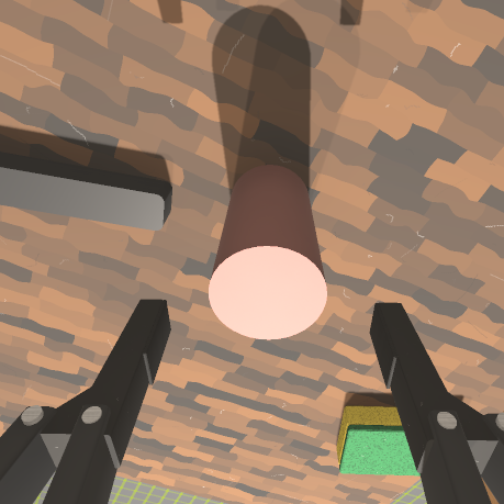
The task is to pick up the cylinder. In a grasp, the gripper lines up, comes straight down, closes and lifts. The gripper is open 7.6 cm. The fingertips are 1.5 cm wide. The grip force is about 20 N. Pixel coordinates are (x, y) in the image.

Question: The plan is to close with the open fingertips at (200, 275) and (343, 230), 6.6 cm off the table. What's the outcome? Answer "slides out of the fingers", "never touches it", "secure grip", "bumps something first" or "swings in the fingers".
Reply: secure grip
